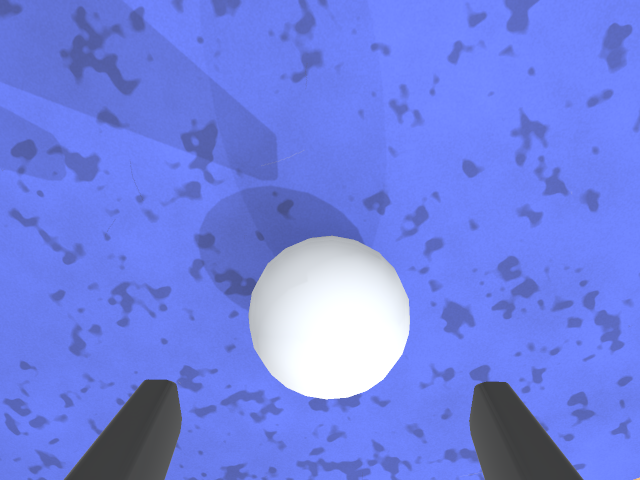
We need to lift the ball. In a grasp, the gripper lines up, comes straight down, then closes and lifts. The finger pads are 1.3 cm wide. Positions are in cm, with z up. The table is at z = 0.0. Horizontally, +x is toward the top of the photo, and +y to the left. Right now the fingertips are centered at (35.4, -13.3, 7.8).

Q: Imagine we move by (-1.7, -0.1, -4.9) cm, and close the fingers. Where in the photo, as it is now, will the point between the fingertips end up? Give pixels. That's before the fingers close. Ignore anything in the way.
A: (329, 329)

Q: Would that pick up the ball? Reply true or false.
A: true

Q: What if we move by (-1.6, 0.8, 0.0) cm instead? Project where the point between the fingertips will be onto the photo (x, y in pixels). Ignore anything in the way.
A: (283, 466)

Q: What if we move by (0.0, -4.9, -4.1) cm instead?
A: (512, 294)
